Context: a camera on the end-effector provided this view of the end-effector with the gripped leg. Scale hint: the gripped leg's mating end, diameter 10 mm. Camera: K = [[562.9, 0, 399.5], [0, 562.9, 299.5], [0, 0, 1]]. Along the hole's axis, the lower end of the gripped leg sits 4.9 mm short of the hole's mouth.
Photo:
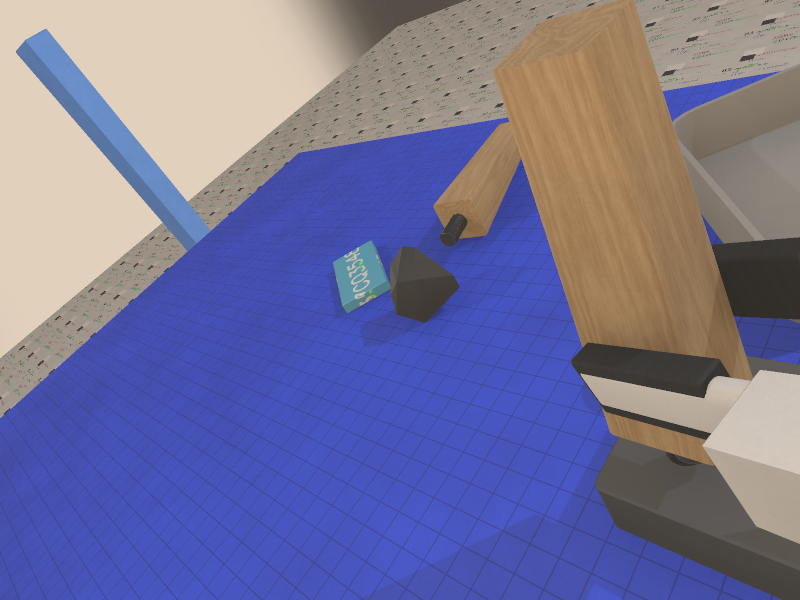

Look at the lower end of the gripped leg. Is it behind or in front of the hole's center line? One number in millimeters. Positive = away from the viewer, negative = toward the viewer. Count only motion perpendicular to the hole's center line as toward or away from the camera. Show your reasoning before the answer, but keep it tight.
Lower end at [693, 448], hole at [686, 448]
Gap along the axis ≈ 4.9 mm
Pushed straight in, it lands at [696, 459]
Its miss has a component of 12.4 px toward the viewer
Scale that way ≈ 3.34 px/mm
Offset = 12.4 / 3.34 = 3.7 mm
Final answer: -3.7
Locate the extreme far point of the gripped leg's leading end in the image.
[688, 433]
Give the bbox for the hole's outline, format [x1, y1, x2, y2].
[665, 432, 708, 466]
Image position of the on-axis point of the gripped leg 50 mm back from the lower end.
[649, 313]
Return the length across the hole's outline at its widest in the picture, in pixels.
43 px
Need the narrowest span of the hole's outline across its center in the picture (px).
33 px
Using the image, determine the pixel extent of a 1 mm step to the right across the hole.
4.0
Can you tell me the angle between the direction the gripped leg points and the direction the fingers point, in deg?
73°
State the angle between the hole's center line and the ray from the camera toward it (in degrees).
35°
